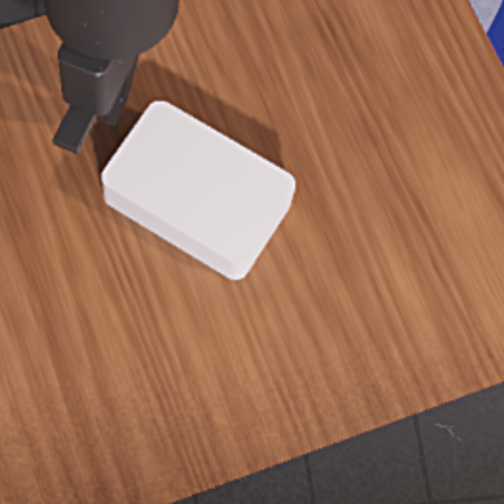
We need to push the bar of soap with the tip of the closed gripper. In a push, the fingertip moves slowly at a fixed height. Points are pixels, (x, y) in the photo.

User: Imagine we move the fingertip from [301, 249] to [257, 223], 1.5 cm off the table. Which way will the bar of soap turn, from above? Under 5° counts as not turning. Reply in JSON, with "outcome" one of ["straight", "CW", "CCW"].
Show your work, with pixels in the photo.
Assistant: In the photo, it goes mostly left.
The center of mass is at [197, 189].
The push's line passes through the center of mass.
Pushing left, through the center of mass, slides it with almost no turn.
Answer: {"outcome": "straight"}
